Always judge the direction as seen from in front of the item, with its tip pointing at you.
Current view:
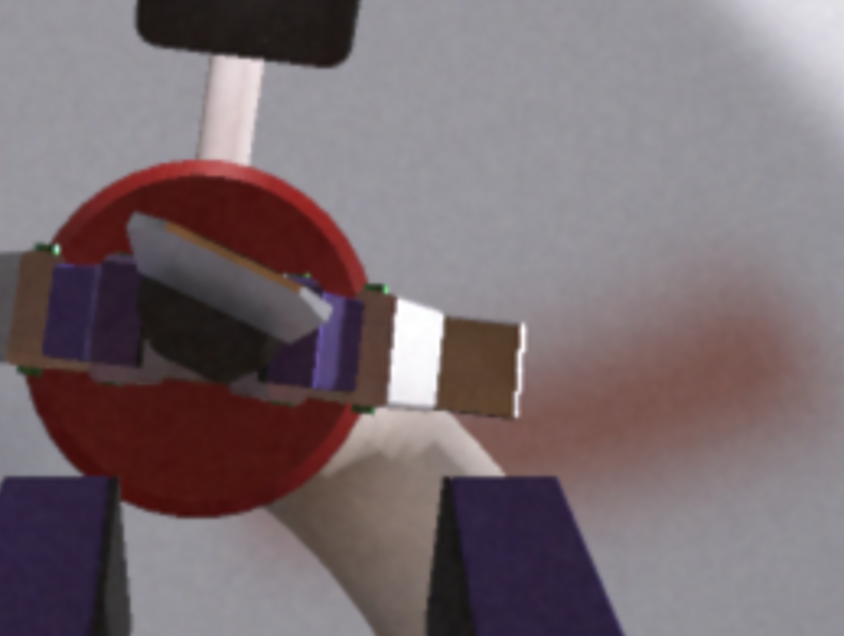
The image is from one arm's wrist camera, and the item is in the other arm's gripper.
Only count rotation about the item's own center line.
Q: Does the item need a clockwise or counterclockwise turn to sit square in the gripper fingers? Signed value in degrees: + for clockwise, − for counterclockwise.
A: -19
